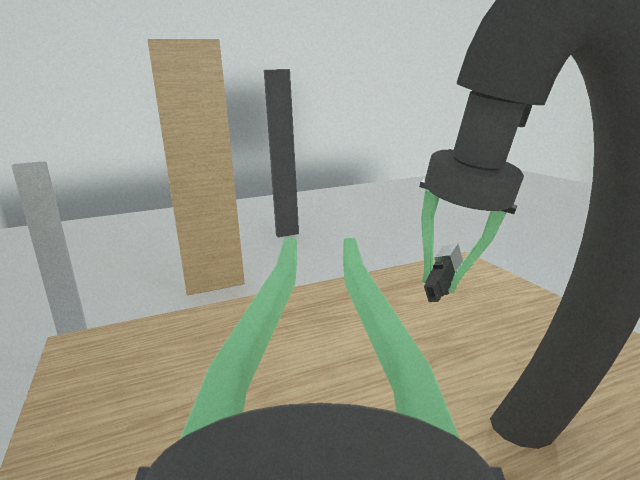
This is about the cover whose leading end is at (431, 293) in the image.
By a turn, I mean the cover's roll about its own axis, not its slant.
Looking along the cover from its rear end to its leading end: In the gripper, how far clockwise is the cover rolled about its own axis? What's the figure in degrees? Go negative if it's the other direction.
30
